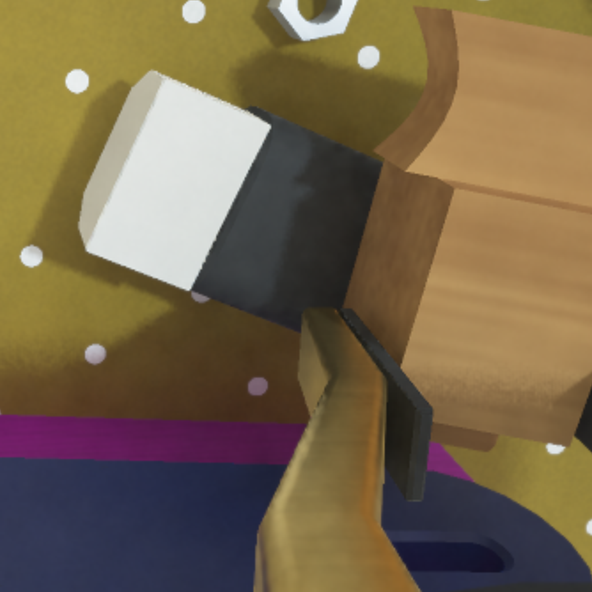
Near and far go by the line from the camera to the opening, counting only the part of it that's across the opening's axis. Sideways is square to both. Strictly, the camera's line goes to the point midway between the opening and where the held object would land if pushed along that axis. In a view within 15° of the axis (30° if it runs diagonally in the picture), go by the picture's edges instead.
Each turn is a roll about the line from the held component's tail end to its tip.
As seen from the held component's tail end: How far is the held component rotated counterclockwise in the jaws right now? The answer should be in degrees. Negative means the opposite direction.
-2
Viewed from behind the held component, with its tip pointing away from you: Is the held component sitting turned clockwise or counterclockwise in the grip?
clockwise
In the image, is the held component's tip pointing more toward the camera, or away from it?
away
